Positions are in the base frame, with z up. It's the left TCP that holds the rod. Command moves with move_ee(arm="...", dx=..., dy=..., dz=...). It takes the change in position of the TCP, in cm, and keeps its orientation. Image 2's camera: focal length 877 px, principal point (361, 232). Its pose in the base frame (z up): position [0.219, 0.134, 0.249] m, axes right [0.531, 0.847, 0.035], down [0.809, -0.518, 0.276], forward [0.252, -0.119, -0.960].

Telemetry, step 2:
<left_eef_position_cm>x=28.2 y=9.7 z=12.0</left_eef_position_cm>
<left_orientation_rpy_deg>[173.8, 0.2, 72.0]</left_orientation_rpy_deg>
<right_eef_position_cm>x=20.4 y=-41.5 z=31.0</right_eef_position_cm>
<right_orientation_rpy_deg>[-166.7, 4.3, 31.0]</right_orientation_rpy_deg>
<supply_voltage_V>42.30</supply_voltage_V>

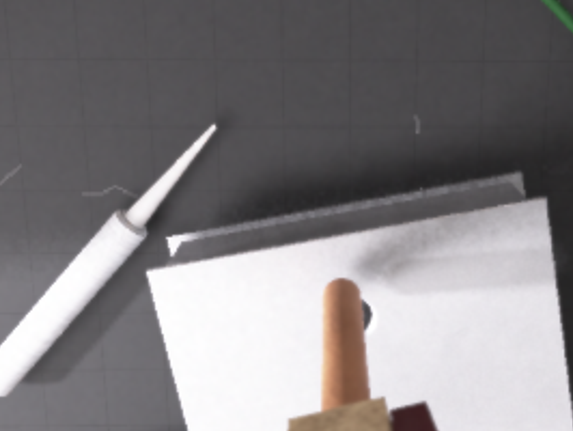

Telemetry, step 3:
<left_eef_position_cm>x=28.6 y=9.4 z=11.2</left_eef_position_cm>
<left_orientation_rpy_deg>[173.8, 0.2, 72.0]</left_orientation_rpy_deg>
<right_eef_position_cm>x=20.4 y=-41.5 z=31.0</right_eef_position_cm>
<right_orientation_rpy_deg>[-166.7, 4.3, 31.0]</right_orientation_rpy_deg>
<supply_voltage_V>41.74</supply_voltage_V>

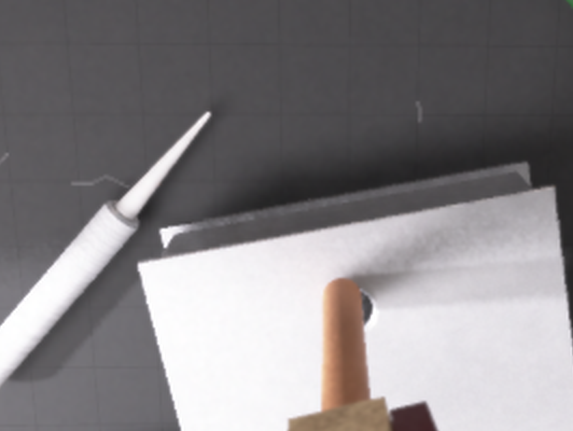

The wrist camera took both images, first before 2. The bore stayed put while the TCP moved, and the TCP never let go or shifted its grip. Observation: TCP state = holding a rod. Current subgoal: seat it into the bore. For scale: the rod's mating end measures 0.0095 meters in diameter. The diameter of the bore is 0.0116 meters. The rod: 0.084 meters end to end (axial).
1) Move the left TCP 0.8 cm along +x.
move_ee(arm="left", dx=0.8, dy=0.0, dz=0.0)

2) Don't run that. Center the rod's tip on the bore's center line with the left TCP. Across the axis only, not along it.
move_ee(arm="left", dx=0.5, dy=-0.1, dz=0.0)

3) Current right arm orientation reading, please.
[-166.7, 4.3, 31.0]
